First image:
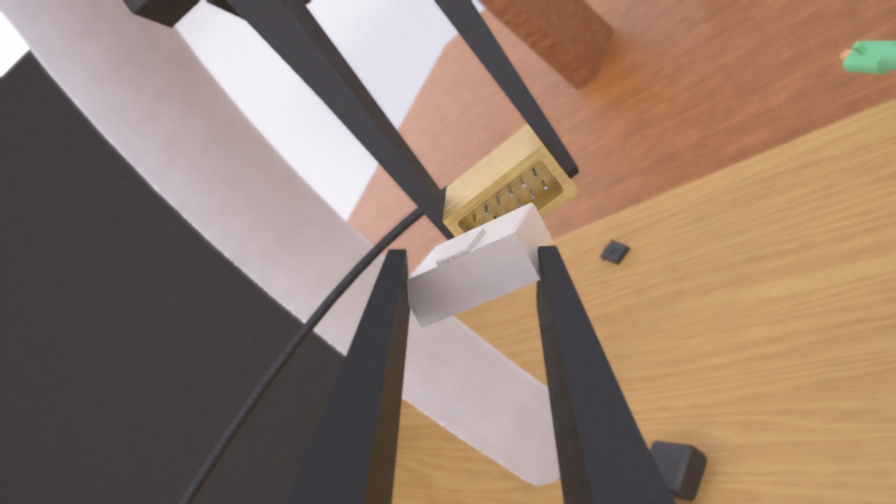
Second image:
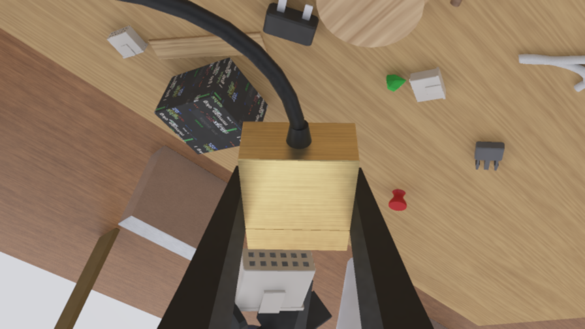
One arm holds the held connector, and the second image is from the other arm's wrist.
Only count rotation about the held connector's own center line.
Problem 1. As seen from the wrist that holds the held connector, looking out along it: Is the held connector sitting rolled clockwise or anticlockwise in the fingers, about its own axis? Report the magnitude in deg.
28° anticlockwise
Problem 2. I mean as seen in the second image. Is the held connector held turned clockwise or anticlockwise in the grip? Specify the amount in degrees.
28° clockwise
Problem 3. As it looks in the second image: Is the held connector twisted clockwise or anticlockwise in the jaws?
Clockwise
